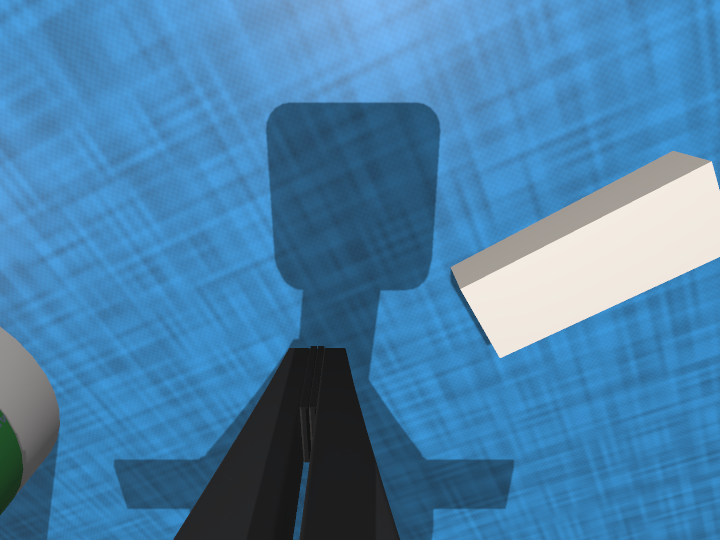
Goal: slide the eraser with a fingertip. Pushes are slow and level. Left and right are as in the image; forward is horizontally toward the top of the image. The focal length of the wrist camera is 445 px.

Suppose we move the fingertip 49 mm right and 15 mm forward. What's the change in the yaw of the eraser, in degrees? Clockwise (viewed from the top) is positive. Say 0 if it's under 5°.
-9

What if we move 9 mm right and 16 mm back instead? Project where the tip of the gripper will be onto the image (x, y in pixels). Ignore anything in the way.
(357, 421)

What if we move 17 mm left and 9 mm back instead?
(252, 399)

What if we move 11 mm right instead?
(362, 370)

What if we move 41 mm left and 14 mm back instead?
(158, 413)
